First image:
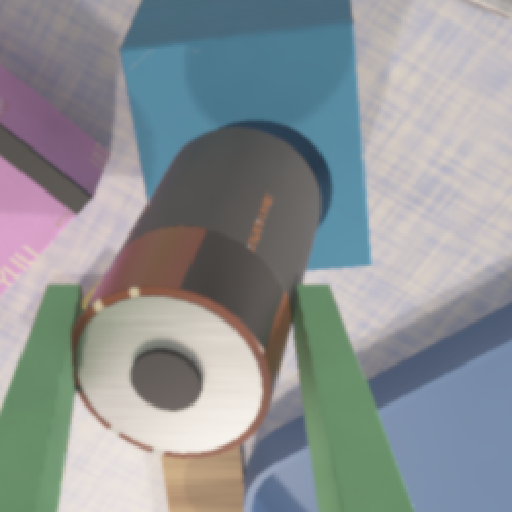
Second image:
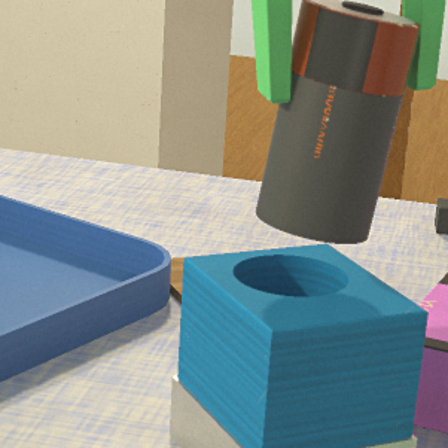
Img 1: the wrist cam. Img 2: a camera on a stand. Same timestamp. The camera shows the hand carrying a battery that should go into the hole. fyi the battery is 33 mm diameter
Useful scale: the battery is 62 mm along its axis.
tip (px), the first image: [241, 200]
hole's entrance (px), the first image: [255, 190]
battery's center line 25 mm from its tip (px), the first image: [216, 261]
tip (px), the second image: [311, 225]
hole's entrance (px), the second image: [290, 275]
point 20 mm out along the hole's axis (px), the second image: [296, 210]
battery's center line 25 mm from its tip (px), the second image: [331, 140]
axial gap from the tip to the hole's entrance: 17.5 mm
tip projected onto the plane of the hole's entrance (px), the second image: [306, 282]
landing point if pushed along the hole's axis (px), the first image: [244, 164]
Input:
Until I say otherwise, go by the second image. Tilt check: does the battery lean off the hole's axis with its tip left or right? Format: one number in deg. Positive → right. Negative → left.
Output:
-8
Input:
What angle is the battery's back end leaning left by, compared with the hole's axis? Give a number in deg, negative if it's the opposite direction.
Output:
-8
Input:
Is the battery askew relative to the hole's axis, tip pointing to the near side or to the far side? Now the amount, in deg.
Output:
4° to the near side
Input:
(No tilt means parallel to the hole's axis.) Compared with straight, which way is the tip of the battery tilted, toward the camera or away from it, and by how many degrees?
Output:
Toward the camera, 4°
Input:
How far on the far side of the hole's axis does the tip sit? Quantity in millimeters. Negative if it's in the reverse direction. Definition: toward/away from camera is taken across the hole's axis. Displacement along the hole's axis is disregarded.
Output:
-5.0
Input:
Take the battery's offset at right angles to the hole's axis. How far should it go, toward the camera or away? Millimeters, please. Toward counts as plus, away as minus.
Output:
-5.0 mm
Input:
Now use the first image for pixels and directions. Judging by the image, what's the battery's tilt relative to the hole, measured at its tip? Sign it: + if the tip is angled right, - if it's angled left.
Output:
8°
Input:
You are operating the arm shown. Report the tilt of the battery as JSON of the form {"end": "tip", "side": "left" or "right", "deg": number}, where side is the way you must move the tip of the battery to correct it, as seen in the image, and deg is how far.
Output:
{"end": "tip", "side": "left", "deg": 8}
